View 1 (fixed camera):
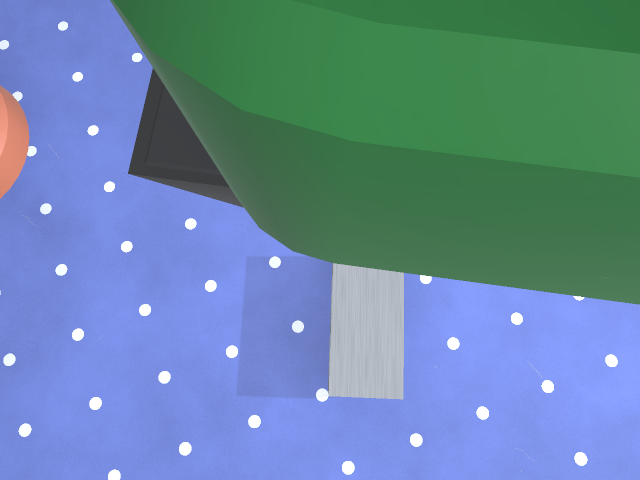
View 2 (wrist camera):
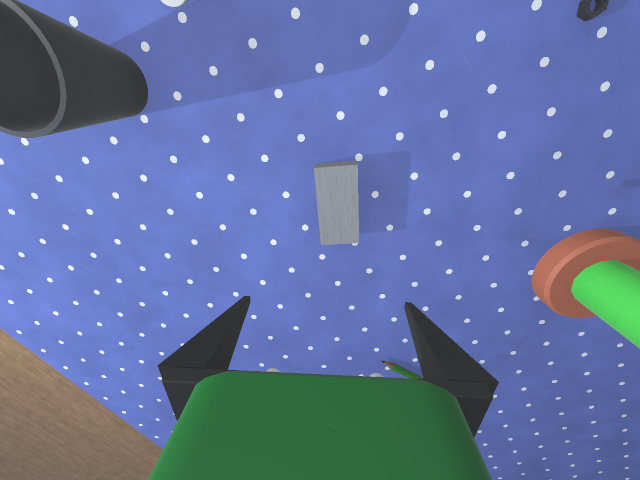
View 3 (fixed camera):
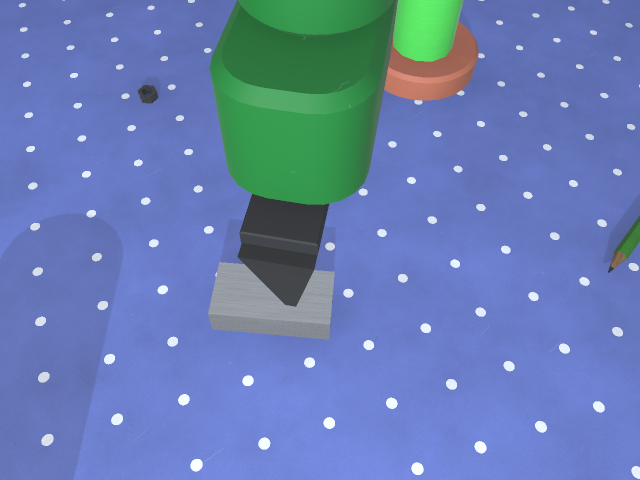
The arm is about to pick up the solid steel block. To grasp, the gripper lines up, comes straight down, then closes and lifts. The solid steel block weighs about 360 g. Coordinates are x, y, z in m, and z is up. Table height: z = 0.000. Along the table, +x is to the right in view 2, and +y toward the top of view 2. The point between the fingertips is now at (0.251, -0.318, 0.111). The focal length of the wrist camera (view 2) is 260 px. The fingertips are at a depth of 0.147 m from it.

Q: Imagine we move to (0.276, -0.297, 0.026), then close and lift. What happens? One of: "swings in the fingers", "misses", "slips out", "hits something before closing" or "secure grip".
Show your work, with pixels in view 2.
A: Open fingertips: (306, 213) and (413, 216)
Their height above the table: 0.026 m
Way in: clear.
Between the pads: nothing. They close 0.007 m short of it.
Answer: misses

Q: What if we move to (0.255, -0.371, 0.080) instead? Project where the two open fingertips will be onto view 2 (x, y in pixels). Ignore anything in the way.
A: (276, 328) and (390, 333)

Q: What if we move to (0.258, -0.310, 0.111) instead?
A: (261, 287) and (420, 293)
